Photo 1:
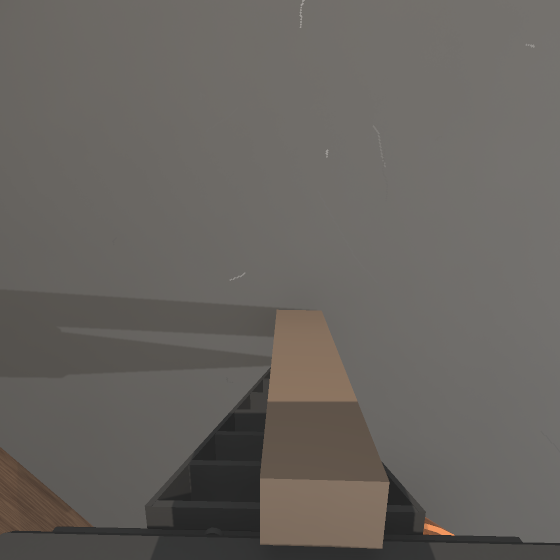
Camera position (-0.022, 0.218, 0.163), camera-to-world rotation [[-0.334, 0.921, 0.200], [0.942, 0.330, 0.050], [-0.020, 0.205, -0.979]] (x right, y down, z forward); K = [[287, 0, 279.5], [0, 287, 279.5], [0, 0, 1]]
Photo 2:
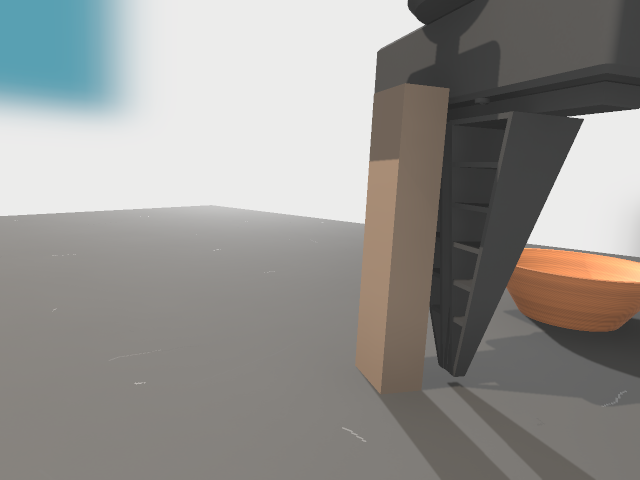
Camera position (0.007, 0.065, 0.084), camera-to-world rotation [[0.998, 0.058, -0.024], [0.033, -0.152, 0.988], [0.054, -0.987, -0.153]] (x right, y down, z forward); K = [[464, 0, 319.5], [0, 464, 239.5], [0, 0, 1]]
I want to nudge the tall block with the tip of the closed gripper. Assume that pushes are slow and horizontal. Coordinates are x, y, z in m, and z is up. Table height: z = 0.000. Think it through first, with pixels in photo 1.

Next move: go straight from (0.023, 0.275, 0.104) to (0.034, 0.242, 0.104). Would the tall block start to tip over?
Center of mass: (304, 373)
Path: (442, 474) to (299, 470)
The push is 0.104 m up, and the edge of the base is 0.013 m past the center of mass.
Tipping takes table friction over about 0.1, and most tables have more.
Answer: Yes
